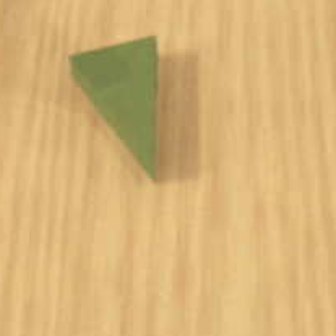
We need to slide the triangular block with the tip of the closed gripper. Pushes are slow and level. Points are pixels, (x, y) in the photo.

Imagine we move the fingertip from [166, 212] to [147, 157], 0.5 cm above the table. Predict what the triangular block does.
It slides along with almost no turn.
